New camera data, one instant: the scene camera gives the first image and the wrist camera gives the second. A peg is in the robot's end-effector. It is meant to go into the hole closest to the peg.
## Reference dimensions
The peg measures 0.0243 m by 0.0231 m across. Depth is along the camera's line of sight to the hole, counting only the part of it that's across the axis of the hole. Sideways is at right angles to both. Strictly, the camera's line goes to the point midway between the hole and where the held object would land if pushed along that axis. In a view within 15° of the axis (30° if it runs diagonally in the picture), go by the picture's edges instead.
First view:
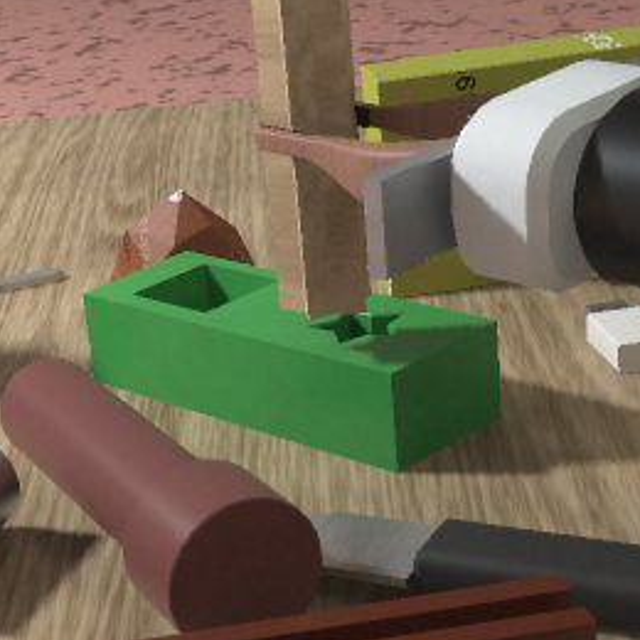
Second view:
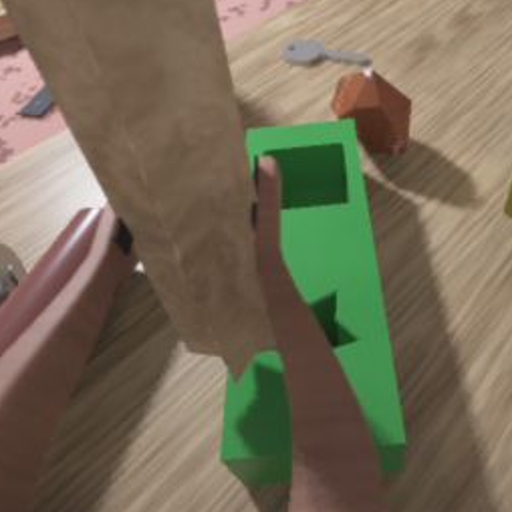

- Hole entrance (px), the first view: (360, 324)
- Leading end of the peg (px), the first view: (329, 306)
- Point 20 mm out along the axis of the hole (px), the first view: (355, 254)
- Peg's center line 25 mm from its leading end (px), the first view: (321, 213)
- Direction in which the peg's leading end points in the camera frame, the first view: [0.12, 0.94, 0.32]
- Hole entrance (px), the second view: (310, 329)
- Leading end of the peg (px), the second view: (240, 333)
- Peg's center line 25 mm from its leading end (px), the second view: (219, 275)
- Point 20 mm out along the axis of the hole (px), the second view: (302, 292)
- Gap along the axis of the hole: 11.7 mm
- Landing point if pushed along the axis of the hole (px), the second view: (249, 353)
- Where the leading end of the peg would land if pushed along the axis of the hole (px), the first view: (332, 347)
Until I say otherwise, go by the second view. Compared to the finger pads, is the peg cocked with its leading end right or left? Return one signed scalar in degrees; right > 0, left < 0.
-3
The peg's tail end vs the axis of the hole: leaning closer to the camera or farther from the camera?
Farther
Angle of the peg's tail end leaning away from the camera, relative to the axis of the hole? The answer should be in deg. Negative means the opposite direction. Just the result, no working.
2
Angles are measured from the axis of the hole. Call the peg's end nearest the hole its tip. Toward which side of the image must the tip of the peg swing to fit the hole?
Right
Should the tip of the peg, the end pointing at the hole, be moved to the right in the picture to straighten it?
Yes
